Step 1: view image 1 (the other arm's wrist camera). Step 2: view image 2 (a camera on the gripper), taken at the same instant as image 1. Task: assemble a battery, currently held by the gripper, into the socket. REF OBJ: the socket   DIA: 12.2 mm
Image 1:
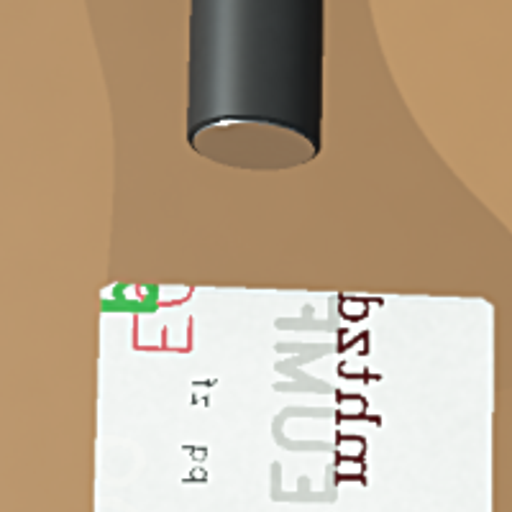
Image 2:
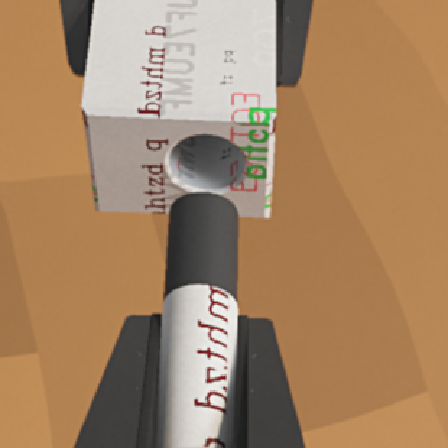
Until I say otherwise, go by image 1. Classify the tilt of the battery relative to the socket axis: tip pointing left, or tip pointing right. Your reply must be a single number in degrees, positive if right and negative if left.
0
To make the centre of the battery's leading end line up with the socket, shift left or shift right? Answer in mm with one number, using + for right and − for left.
0
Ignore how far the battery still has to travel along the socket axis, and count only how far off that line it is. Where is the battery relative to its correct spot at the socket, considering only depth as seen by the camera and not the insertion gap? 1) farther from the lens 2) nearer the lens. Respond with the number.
2
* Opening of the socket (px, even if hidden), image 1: (251, 326)
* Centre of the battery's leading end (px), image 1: (254, 147)
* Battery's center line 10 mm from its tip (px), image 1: (257, 25)
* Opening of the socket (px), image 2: (207, 165)
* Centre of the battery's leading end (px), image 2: (204, 214)
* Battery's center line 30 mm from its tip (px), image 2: (197, 379)
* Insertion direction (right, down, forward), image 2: [-0.03, -0.84, 0.54]
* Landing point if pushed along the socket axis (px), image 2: (206, 150)
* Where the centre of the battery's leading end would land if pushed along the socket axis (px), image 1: (250, 313)
